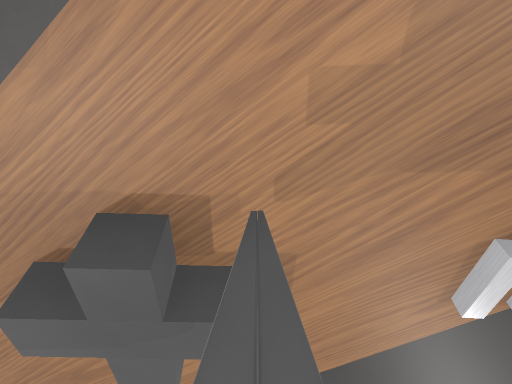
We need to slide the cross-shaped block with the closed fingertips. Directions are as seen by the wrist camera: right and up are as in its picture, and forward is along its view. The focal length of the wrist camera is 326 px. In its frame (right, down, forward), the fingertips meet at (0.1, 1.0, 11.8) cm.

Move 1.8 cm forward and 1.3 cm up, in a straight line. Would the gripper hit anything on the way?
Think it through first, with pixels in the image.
Path of the gripper's tip: (257, 220) to (257, 185)
Height above the table: 1.3 cm to -1.0 cm
After 1.3 cm, a finger hits the table at (257, 188).
Answer: Yes

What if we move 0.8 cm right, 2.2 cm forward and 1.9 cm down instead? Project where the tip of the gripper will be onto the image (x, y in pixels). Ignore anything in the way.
(276, 259)

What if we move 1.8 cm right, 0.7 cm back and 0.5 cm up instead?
(310, 207)

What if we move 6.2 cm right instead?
(429, 220)

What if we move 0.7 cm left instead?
(238, 220)

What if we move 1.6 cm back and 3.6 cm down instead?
(257, 341)
